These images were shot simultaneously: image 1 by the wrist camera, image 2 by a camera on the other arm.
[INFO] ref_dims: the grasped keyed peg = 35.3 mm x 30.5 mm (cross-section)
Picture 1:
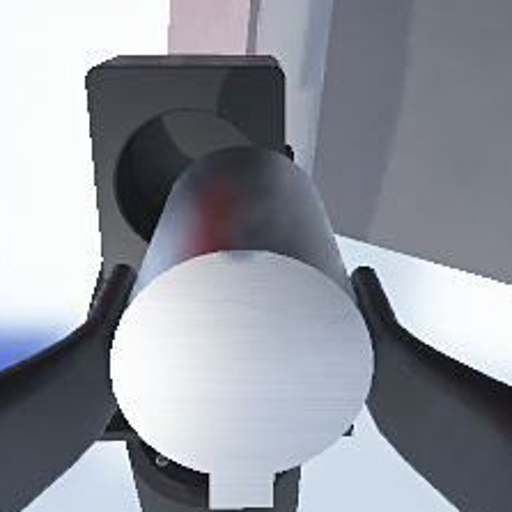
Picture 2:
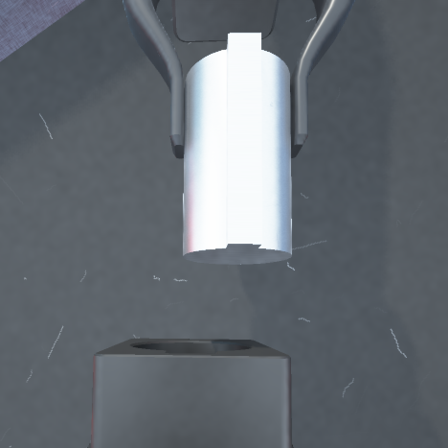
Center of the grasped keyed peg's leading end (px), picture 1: [244, 224]
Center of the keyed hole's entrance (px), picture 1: [190, 185]
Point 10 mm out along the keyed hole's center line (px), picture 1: [186, 198]
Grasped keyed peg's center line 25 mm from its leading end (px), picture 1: [244, 278]
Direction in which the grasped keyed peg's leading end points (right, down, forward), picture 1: [-0.04, -0.35, 0.94]
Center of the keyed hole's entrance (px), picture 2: [192, 345]
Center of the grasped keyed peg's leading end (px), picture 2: [236, 257]
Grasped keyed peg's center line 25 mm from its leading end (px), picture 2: [236, 171]
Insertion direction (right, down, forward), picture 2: [-0.01, 1.00, -0.08]
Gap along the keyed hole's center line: 24.8 mm
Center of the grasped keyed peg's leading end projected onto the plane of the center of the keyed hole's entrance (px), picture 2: [236, 345]
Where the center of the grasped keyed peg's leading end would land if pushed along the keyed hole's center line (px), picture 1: [245, 187]
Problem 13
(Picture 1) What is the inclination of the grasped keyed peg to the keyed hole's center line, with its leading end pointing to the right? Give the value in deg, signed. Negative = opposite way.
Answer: 0.0
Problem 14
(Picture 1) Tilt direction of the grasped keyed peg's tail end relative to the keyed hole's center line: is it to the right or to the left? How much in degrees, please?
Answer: 0.0 degrees
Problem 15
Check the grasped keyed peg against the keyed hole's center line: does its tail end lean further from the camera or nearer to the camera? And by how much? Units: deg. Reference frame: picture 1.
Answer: 0.0 degrees
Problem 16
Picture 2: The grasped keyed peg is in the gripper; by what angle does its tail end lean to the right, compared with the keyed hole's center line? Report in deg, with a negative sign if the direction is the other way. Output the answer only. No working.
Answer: 0.0
